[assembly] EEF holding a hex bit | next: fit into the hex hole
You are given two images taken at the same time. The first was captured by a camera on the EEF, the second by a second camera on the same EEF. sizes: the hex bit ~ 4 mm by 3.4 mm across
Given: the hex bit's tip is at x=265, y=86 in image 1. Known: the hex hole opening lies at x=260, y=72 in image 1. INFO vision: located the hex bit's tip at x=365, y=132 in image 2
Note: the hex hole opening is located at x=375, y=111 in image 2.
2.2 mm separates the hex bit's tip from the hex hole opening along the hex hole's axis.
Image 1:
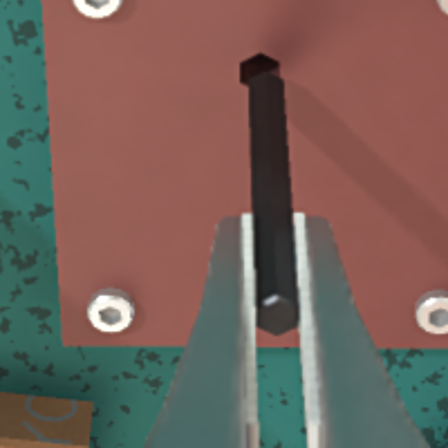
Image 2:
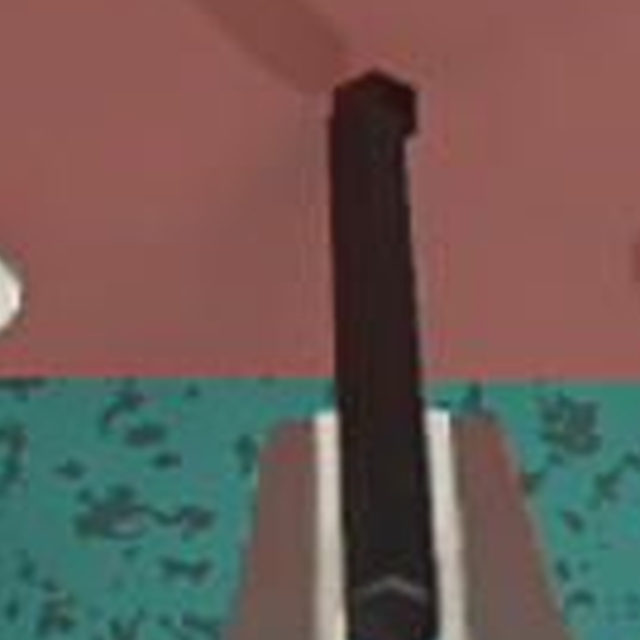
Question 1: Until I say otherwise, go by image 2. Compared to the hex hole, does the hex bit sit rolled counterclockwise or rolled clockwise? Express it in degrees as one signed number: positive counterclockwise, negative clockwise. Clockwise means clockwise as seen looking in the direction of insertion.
1
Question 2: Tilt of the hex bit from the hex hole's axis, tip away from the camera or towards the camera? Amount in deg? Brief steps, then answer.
Tip at x=365, y=132
30 mm back along its center line: x=388, y=580
If it were straight, that would be at x=387, y=573
The difference has a component of 7.4 px away from the camera
At about 22.28 px/mm, that's 7.4 / 22.28 = 0.3 mm
Its rear end leans asin(0.3 / 30) = 1° that way, so its tip points towards the camera
Answer: 1 deg towards
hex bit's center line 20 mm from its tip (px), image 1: x=272, y=216
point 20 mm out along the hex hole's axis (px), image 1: x=265, y=199
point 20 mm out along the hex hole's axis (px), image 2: x=390, y=375
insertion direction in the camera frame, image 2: [0.02, -0.37, 0.93]
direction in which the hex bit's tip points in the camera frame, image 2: [0.02, -0.38, 0.92]
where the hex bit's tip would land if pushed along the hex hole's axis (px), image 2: x=363, y=107
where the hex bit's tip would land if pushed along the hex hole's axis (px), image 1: x=265, y=74
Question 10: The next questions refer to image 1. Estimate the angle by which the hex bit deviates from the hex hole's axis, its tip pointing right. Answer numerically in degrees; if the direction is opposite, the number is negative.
0
